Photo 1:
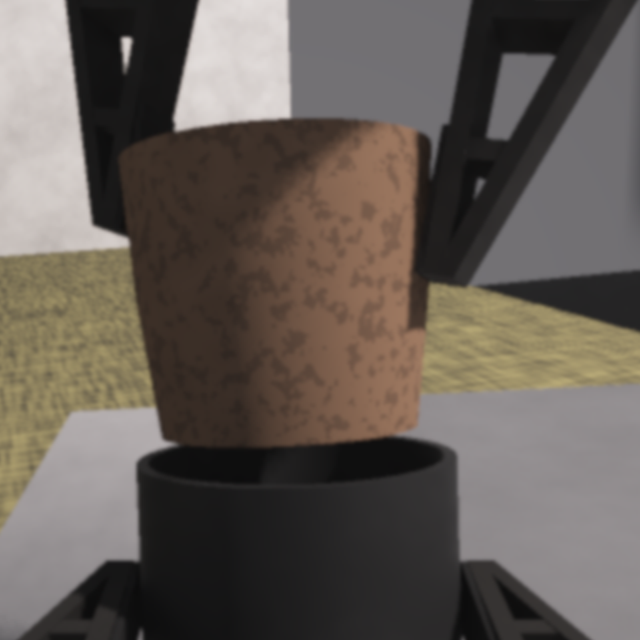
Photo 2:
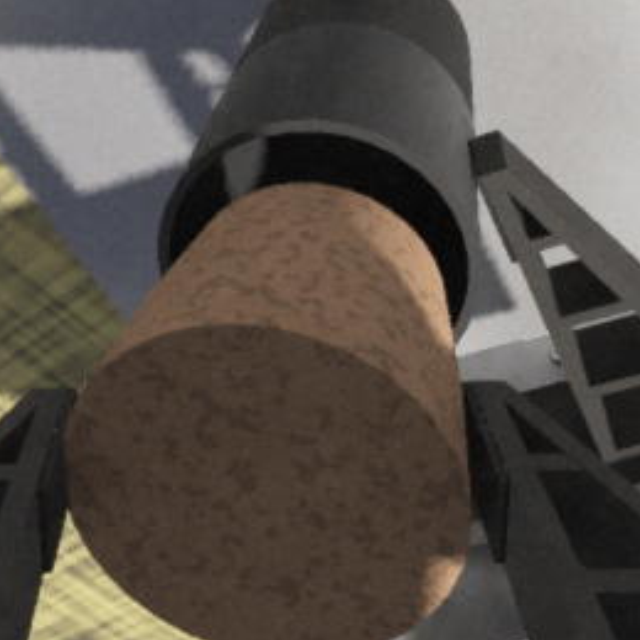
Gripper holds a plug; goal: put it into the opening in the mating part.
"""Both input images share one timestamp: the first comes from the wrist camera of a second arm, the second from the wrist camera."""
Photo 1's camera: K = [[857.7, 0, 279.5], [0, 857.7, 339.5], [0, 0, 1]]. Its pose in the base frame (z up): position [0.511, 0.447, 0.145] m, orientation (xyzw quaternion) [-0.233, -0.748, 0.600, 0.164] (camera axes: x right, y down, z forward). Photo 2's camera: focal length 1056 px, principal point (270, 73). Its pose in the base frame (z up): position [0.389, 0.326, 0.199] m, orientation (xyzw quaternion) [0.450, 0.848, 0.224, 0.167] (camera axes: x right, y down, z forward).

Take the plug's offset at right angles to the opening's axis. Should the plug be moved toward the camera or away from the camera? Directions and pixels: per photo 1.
away from the camera
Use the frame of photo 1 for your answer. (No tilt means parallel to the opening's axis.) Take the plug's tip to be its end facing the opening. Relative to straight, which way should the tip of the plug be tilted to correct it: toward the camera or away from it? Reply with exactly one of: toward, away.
away
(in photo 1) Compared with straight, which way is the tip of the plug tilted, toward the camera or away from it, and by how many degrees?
Toward the camera, 2°
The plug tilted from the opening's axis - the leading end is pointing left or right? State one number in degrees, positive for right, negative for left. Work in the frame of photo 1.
+1
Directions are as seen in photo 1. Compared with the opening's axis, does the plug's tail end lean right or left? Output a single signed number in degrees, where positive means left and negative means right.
+1
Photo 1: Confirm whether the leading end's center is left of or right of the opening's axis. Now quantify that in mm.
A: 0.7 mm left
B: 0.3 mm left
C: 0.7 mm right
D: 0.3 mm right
A
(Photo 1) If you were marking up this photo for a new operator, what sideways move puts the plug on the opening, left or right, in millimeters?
Right, 0.7 mm
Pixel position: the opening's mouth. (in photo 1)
(296, 454)
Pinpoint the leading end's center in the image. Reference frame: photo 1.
(289, 429)
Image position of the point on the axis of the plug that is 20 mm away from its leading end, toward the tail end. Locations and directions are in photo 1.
(280, 253)
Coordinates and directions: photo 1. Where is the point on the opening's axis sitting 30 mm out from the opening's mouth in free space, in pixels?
(288, 196)
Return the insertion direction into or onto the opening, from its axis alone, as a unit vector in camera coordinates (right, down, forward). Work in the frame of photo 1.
[0.03, 1.00, 0.04]
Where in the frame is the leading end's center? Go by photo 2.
(313, 300)
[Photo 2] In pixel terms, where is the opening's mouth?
(315, 268)
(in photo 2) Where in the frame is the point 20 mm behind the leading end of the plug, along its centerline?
(281, 417)
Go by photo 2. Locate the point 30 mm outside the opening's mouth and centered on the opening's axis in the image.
(275, 454)
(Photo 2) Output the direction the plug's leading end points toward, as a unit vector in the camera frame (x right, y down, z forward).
[0.19, -0.35, 0.92]
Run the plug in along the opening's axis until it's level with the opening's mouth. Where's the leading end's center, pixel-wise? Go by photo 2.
(316, 284)
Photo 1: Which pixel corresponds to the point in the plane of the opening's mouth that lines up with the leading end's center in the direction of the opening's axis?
(290, 458)
